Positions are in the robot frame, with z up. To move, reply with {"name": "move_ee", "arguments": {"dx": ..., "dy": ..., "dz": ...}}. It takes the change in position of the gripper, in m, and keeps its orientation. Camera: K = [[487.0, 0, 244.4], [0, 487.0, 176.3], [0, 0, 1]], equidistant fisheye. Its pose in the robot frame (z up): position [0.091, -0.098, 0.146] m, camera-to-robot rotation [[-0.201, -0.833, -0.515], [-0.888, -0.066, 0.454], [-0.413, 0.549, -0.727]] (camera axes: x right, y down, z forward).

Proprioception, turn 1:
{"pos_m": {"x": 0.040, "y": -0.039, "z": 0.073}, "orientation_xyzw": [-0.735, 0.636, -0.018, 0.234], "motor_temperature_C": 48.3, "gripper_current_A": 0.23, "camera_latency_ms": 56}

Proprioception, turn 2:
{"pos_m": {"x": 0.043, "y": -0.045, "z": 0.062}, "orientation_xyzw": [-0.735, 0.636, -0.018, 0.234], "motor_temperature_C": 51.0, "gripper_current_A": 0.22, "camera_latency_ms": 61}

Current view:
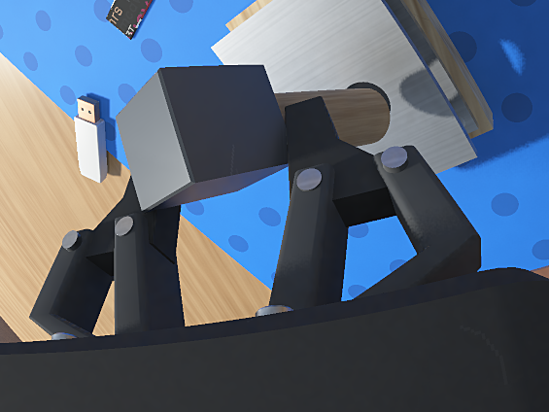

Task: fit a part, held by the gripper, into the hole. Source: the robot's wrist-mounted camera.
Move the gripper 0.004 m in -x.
{"name": "move_ee", "arguments": {"dx": -0.004, "dy": 0.000, "dz": 0.000}}
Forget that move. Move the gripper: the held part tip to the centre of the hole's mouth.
{"name": "move_ee", "arguments": {"dx": -0.003, "dy": 0.004, "dz": -0.013}}
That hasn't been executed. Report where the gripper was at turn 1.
{"x": 0.040, "y": -0.039, "z": 0.073}
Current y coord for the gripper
-0.045 m
